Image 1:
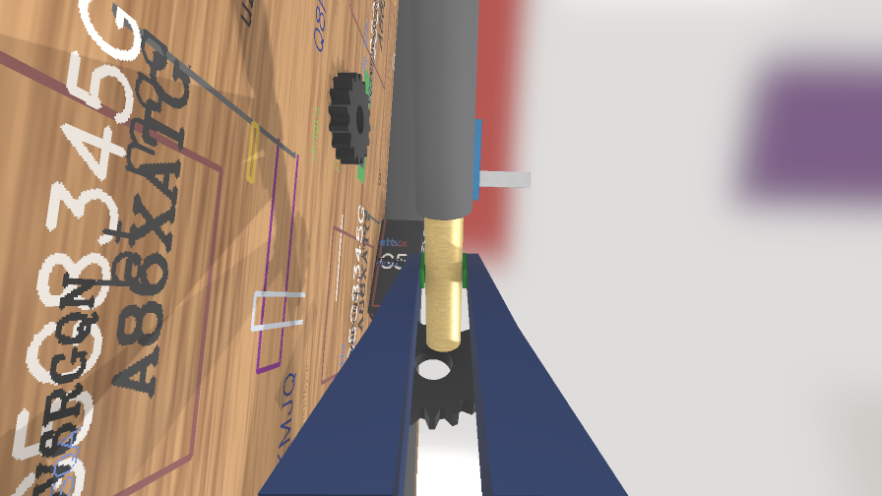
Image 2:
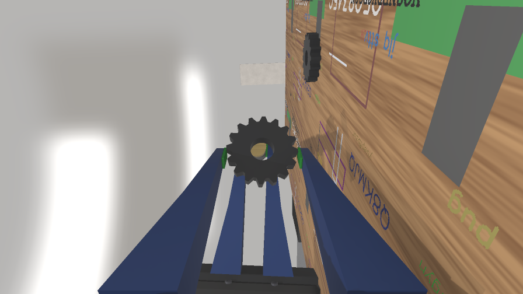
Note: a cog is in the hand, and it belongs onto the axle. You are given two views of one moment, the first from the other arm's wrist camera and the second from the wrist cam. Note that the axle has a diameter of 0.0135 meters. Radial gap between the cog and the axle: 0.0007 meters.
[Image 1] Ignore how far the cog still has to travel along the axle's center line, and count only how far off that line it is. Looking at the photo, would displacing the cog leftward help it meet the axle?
No
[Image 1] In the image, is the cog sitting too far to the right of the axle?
No
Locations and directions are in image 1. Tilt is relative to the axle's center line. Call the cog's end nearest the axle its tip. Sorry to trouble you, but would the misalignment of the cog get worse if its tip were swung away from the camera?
No
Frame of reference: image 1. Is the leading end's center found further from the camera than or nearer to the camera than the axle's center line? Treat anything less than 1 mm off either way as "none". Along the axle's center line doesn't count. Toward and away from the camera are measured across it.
nearer
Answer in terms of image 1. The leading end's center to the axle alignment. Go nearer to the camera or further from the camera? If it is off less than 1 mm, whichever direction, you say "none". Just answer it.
further
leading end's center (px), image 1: (433, 362)
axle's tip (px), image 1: (443, 340)
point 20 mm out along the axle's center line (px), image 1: (443, 379)
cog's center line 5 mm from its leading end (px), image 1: (433, 369)
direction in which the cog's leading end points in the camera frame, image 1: [0.03, -0.73, -0.68]
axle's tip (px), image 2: (256, 146)
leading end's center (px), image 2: (261, 153)
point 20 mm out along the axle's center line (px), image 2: (255, 144)
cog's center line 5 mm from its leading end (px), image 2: (262, 150)
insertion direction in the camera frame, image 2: [0.00, 0.05, 1.00]
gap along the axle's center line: 7 mm
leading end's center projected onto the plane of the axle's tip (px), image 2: (261, 153)
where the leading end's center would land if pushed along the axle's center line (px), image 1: (433, 348)
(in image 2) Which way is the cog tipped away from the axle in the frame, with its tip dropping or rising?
dropping
